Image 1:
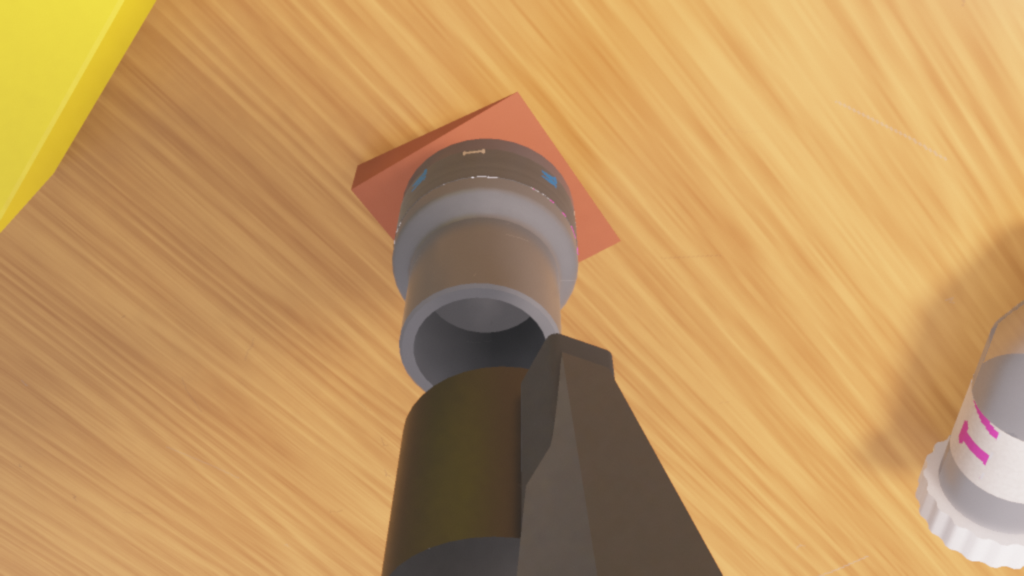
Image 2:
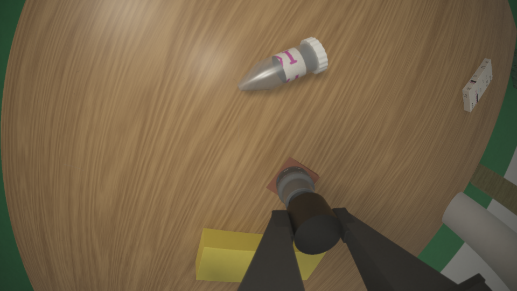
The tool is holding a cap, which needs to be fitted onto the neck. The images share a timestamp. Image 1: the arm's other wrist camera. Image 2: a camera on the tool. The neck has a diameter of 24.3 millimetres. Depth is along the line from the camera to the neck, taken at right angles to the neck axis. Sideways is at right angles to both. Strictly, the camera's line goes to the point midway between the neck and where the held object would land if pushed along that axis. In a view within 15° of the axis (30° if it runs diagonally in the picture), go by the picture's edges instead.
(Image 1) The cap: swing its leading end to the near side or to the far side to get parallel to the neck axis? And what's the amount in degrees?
2 degrees to the far side

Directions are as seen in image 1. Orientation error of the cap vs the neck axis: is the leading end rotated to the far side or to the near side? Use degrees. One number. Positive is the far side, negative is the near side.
-2

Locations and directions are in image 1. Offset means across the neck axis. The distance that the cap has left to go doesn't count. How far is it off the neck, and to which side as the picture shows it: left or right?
4.0 mm to the right

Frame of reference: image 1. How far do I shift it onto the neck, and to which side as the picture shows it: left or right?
4.0 mm to the left

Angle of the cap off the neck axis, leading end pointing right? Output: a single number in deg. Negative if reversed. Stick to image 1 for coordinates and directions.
1

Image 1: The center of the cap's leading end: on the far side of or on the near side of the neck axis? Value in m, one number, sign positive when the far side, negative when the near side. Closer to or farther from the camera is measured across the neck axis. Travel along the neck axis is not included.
0.0008

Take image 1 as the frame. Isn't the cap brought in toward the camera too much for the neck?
No

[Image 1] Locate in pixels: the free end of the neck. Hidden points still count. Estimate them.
(480, 351)

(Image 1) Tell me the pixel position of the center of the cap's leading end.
(505, 442)

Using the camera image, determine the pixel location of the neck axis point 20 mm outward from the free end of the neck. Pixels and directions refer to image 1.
(475, 447)

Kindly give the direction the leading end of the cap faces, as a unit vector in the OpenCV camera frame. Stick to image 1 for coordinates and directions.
[0.02, -0.61, 0.80]

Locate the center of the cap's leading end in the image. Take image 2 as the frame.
(306, 211)

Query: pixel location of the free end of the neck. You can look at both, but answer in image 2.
(301, 203)

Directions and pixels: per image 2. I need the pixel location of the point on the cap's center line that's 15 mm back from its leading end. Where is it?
(313, 223)

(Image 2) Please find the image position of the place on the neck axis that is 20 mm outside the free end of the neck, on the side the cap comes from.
(307, 218)

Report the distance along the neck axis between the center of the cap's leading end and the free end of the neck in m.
0.0180 m

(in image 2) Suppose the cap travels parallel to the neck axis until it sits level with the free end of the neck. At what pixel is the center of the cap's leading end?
(301, 198)

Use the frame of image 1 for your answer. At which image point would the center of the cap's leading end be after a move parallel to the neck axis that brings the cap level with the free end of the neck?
(507, 357)
